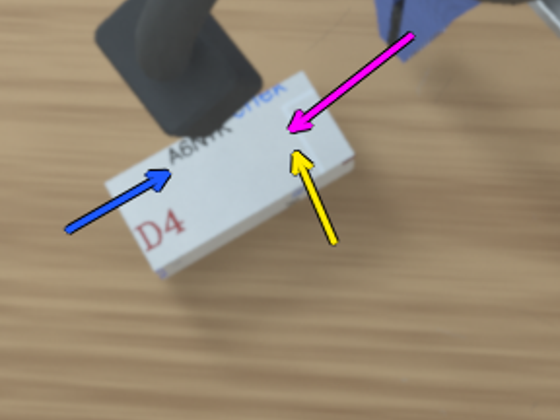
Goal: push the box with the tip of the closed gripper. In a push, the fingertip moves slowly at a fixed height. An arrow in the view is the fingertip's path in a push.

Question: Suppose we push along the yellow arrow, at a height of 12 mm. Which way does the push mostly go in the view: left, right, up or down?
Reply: up

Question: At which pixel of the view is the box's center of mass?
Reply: (232, 175)

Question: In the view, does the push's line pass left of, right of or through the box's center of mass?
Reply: Right of it

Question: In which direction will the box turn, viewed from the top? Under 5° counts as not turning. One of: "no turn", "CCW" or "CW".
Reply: CCW
